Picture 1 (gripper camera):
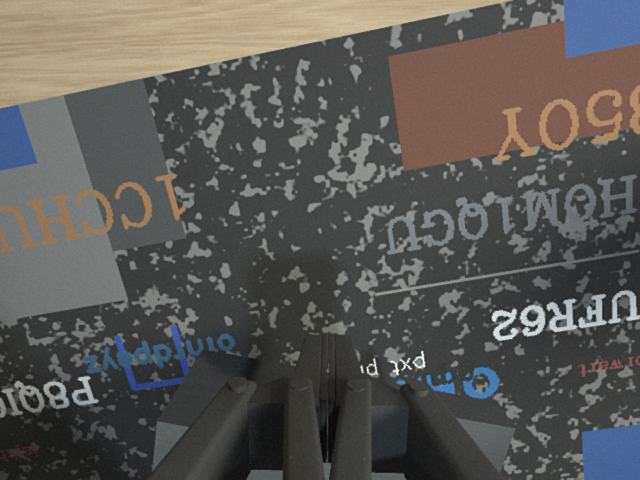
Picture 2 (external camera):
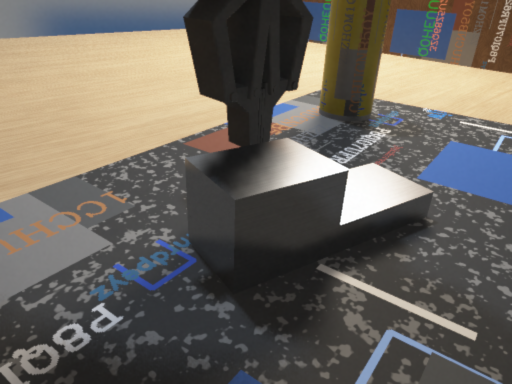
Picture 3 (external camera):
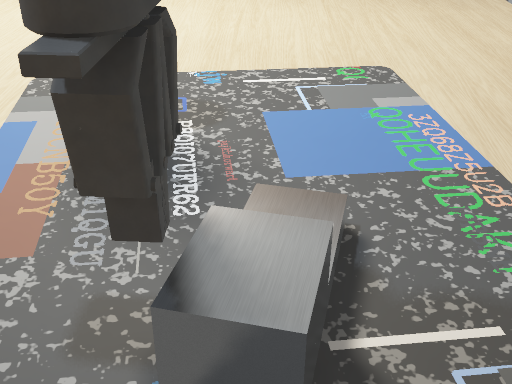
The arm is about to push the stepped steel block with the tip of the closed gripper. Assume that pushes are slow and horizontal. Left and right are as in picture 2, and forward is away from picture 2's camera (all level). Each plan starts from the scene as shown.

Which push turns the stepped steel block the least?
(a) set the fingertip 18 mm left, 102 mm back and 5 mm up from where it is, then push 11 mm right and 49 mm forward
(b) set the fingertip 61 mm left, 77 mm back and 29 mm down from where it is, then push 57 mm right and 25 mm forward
(b)

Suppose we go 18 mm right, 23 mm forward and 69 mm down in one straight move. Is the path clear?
No.
